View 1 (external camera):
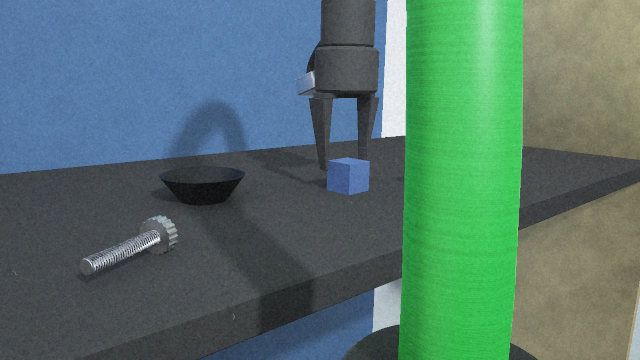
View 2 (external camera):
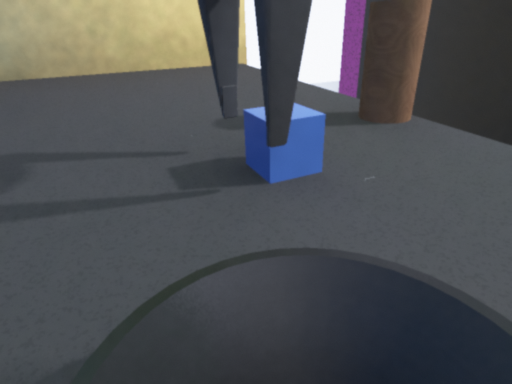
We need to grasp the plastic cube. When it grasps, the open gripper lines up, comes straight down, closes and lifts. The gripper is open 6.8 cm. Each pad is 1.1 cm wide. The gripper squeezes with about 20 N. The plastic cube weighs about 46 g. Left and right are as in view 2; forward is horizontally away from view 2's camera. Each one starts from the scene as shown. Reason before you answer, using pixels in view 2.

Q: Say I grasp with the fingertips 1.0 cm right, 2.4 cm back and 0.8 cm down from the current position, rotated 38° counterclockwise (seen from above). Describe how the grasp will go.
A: Open fingertips: [218, 147] and [323, 162]
Their height above the table: 1.8 cm
Way in: clear.
The fingers overlap it by 2.0 cm from their tips.
They only catch its edge, so the first finger pushes it aside.
Answer: A finger catches its edge, and pushes it aside.

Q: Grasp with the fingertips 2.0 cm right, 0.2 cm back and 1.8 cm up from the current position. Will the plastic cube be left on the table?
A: Open fingertips: [258, 91] and [312, 111]
Their height above the table: 4.4 cm
Way in: clear.
Between the pads: nothing. They close 0.7 cm short of it.
Answer: Yes
